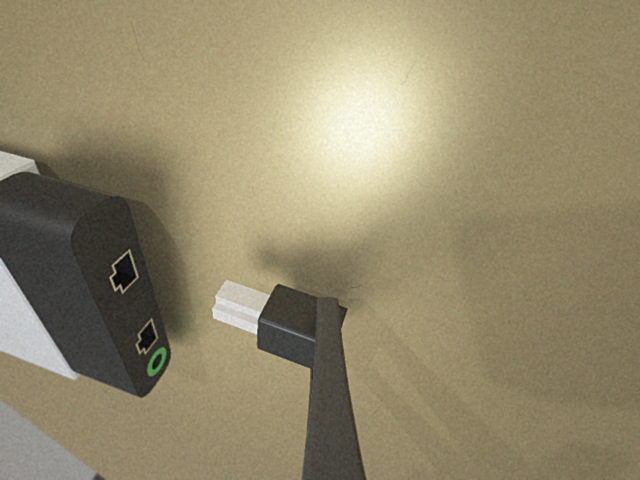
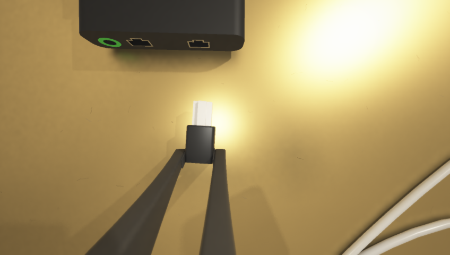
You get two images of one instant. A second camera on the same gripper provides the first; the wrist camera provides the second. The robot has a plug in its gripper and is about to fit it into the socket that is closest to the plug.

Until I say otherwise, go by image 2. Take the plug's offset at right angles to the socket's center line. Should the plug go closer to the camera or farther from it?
Farther

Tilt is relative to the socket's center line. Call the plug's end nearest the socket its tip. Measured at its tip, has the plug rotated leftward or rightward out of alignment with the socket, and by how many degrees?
Rightward, 4°

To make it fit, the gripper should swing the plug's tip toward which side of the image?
Left

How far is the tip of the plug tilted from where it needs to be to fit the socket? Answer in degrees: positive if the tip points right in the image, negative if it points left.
+4°

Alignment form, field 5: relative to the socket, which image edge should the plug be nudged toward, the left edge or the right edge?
Left edge
